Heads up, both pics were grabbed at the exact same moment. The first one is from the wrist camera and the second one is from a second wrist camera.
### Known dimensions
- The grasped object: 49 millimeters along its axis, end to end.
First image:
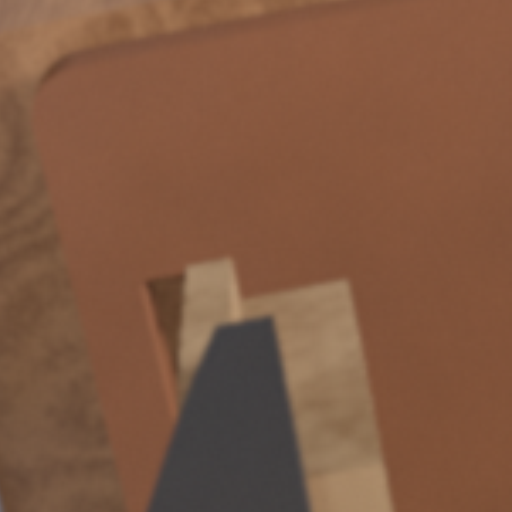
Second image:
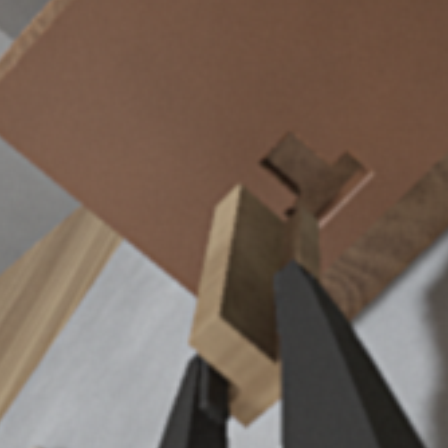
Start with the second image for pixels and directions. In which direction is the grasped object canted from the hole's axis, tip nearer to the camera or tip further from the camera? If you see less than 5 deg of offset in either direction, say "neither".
neither
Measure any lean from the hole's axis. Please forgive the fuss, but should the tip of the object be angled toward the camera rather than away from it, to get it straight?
No
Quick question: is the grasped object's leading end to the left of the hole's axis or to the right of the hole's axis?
Left
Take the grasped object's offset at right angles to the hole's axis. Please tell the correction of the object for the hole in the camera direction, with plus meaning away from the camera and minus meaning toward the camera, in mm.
-1.3 mm
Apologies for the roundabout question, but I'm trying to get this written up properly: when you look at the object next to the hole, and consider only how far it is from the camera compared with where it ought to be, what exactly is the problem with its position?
It's too far from the camera
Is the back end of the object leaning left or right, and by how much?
Left, 5.4°
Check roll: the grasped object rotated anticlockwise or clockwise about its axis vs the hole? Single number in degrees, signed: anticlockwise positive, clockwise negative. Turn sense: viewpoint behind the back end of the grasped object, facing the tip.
-0.2
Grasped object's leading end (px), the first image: (277, 324)
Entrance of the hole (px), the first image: (240, 342)
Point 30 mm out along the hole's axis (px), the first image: (239, 467)
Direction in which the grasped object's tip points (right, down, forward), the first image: [0.00, -0.14, 0.99]
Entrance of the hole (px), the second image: (308, 176)
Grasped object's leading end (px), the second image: (259, 222)
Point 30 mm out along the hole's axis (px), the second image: (320, 233)
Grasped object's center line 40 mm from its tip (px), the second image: (247, 331)
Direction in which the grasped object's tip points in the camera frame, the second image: [0.08, -0.30, 0.95]
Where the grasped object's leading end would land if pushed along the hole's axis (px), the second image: (256, 188)
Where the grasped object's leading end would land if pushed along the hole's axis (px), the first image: (275, 260)
